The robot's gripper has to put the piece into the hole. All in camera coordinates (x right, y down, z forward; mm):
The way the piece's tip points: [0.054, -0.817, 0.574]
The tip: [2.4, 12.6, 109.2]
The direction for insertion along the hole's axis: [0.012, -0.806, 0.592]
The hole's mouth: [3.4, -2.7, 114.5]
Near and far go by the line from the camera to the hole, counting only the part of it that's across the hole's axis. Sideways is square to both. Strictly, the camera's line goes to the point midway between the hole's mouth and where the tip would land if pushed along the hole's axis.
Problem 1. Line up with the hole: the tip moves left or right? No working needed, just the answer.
Right
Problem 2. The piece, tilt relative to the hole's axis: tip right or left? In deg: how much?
2° right
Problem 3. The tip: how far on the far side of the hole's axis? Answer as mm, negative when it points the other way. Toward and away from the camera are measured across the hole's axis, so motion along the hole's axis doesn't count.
4.7
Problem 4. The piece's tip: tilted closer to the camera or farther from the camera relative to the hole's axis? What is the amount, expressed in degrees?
1° closer
